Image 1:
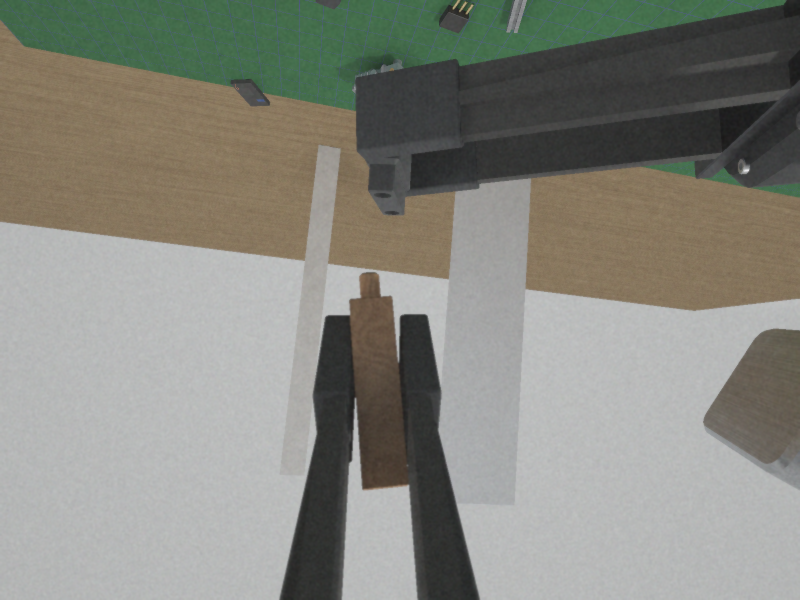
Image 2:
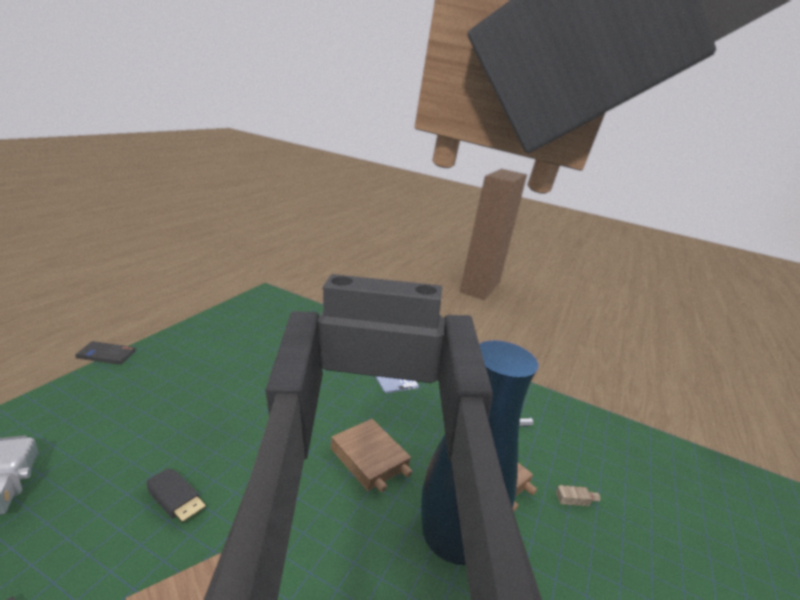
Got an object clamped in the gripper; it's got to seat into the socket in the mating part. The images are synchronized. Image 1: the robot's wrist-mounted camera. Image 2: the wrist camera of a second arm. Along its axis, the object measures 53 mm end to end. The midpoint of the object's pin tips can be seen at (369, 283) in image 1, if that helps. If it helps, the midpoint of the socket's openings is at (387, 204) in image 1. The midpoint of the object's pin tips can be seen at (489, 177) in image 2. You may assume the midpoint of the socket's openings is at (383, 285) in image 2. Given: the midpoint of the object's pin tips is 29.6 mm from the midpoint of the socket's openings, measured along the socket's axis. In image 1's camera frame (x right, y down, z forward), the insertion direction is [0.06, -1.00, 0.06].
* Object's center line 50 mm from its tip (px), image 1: (383, 463)
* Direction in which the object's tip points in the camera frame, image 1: [-0.09, -0.98, 0.19]
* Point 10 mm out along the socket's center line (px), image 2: (385, 249)
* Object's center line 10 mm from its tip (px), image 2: (502, 132)
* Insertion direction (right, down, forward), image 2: [-0.05, 0.89, 0.46]
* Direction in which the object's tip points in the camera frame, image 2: [-0.14, 0.79, 0.60]
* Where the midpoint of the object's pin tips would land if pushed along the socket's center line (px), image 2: (473, 294)
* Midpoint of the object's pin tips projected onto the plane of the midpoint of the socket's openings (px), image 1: (375, 183)
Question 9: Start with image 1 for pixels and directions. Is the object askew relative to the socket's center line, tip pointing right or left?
Left
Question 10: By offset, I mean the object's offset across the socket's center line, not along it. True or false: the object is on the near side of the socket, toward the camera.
True
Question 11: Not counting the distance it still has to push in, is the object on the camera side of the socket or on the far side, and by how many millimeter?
On the camera side, 22.8 mm.
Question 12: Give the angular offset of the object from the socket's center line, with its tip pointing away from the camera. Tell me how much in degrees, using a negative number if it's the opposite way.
8
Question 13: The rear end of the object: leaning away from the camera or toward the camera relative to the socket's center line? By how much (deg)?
Toward, 8°
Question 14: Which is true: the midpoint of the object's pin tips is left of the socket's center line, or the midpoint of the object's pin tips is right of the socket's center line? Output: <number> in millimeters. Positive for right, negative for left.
-4.2
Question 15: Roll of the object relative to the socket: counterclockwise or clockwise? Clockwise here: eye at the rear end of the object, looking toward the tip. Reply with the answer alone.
Clockwise
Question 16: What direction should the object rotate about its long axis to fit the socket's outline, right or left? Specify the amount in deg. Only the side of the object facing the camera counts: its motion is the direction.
Left, 10°
